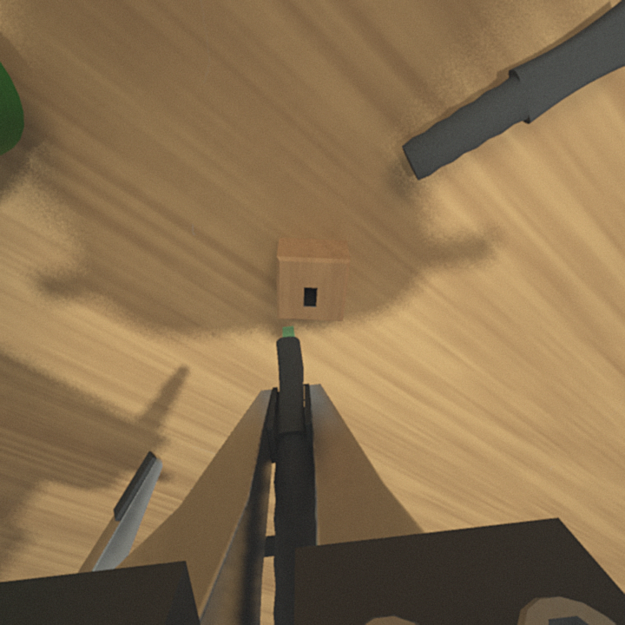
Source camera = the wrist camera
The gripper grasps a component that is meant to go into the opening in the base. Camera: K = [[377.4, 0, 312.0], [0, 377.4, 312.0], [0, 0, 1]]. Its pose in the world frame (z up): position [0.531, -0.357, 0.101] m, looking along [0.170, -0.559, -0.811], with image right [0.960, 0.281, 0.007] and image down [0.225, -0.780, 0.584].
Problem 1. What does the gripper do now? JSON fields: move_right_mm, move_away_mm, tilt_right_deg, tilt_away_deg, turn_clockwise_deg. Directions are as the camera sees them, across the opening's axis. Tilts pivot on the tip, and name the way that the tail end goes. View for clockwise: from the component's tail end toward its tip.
{"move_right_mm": 5.7, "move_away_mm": 1.1, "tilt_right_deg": -4, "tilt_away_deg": -4, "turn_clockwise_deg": 8}
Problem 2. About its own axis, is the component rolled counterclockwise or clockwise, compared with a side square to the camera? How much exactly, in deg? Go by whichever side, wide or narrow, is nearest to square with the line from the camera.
Counterclockwise, 5.0°
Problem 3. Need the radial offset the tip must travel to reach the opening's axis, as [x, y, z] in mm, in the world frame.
[5.8, 0.3, 0.0]
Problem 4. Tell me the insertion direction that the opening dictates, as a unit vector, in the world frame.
[0.00, 0.00, -1.00]
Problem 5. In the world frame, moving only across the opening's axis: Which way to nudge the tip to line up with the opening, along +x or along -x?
+x
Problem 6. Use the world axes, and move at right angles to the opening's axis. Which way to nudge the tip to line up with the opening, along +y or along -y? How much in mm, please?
+y, 0.3 mm
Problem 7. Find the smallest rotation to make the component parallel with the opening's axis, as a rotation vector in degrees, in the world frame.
[-3, -5, 0]
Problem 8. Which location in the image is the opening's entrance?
(310, 297)
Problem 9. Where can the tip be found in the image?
(289, 334)
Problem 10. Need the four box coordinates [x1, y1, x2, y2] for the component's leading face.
[282, 325, 296, 343]
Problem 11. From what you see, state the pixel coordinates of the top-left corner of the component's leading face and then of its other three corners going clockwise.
(282, 326), (293, 325), (296, 342), (285, 343)
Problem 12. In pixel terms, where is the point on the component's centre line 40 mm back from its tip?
(295, 480)
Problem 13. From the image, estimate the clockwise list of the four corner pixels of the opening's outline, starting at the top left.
(304, 287), (317, 288), (315, 306), (303, 306)
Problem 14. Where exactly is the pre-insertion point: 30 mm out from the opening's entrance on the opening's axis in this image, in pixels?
(310, 364)
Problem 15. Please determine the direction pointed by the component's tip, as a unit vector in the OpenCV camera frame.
[-0.08, -0.64, 0.77]
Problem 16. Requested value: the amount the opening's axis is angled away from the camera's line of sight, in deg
33.5°
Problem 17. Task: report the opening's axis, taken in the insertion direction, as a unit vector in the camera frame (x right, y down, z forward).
[-0.01, -0.58, 0.81]
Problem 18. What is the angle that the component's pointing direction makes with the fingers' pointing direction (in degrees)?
25.8°
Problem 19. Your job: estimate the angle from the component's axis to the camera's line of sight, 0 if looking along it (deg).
42.9°
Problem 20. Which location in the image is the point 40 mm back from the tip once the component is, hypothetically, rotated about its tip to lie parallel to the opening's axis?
(280, 473)
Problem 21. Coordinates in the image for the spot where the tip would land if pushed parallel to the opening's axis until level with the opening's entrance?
(292, 293)
